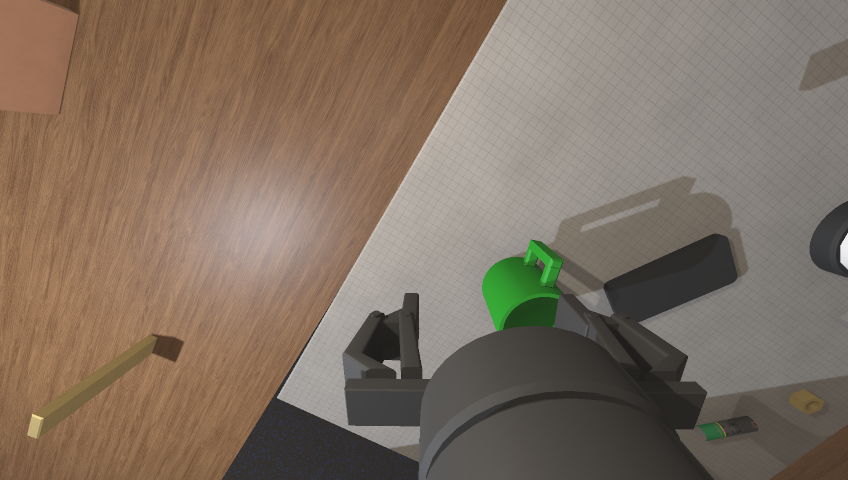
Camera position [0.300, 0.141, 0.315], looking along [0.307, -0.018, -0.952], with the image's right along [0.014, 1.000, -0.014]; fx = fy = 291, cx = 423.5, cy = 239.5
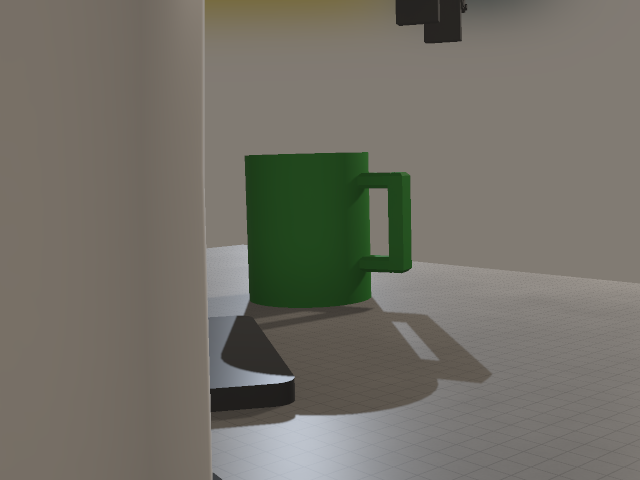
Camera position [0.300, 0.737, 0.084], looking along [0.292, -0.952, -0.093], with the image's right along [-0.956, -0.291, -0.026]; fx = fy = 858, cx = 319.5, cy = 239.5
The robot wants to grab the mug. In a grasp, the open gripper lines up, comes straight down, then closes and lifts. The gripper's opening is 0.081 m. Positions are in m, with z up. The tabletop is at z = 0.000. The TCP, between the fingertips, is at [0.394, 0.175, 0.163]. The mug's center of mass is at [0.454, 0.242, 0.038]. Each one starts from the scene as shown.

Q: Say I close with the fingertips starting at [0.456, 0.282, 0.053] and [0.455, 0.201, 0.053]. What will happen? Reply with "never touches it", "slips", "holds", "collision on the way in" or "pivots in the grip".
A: holds

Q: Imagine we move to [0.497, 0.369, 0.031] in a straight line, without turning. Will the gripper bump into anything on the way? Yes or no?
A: Yes

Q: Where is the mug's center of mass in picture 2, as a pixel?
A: [317, 236]

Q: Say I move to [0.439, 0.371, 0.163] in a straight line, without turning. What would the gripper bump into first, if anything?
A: Nothing

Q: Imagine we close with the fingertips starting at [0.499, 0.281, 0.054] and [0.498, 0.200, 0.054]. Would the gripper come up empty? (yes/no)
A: yes

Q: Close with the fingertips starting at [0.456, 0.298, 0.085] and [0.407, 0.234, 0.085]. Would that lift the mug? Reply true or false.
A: false

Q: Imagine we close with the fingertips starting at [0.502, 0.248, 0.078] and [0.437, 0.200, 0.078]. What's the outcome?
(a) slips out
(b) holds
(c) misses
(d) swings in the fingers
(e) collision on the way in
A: b

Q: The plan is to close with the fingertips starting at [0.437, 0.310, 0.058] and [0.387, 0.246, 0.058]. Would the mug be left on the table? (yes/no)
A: no

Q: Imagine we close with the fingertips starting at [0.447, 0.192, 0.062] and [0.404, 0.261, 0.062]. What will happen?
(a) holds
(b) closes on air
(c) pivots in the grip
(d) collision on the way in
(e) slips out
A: d

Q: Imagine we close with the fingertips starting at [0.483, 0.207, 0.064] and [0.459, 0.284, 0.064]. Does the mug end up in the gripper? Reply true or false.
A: true

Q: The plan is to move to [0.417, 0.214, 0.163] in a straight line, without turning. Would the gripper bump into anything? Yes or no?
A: No

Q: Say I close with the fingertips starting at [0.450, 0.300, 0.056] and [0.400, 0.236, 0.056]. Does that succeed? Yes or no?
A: Yes

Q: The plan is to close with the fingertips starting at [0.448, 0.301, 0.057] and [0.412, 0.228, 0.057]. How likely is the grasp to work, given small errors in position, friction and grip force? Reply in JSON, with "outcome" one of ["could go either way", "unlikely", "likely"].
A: {"outcome": "likely"}
